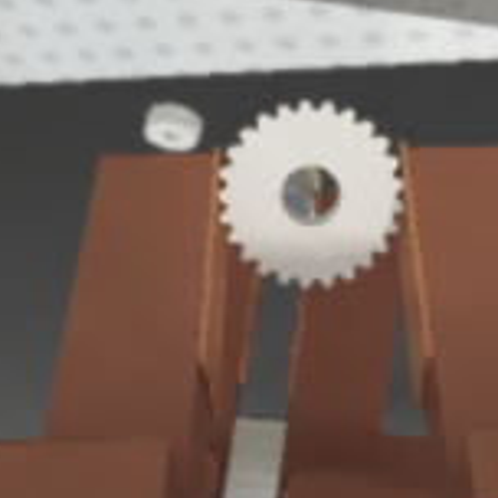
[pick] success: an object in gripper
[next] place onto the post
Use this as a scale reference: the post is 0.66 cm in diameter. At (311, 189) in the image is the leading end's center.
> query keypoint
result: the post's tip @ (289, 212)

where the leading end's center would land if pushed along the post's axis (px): (311, 189)
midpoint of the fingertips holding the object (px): (311, 177)
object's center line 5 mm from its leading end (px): (311, 192)
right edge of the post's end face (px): (309, 212)
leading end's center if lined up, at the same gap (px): (289, 212)
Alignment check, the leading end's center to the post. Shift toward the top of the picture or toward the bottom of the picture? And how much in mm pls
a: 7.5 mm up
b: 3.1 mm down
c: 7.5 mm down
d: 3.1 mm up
b
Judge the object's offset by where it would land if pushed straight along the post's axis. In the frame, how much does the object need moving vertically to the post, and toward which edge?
3.1 mm, toward the bottom edge
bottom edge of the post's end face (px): (290, 231)
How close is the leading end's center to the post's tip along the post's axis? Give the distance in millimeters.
Hard to tell from nearly end-on: about 0 to 9 mm. A look from the side would help.
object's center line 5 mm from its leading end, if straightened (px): (311, 192)
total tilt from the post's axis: 0°
